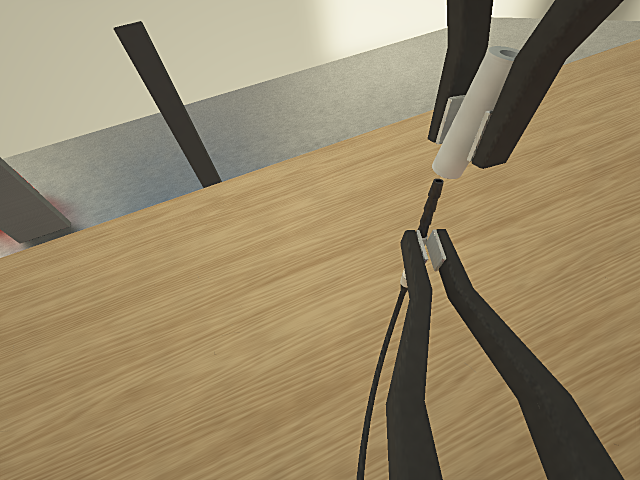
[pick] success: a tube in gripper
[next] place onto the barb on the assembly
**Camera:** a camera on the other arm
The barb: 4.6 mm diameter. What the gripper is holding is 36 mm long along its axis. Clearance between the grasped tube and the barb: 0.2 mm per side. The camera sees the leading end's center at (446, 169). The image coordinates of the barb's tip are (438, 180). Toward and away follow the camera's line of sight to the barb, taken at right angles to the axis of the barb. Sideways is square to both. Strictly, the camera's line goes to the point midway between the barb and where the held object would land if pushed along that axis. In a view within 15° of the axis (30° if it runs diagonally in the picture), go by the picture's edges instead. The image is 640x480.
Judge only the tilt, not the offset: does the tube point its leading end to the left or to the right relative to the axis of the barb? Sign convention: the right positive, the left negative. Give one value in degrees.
-9
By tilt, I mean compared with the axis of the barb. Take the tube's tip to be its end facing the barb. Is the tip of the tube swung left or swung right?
It's swung left.
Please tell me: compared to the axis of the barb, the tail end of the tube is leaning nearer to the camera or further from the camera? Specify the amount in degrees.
6° nearer
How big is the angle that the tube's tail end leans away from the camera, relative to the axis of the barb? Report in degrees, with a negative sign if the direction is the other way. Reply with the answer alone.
-6
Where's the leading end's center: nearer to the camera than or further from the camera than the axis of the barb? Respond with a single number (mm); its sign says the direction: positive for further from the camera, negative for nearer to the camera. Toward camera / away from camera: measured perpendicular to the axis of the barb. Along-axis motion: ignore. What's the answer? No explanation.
-0.8
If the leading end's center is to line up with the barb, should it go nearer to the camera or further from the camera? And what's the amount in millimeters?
0.8 mm further
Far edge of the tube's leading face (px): (449, 162)
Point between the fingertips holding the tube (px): (463, 149)
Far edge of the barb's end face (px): (439, 178)
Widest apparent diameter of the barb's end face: 10 px
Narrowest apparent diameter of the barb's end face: 5 px
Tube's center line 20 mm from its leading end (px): (476, 115)
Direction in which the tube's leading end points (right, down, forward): [-0.06, 0.62, 0.79]
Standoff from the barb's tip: 5.3 mm
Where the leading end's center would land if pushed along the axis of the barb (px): (442, 182)
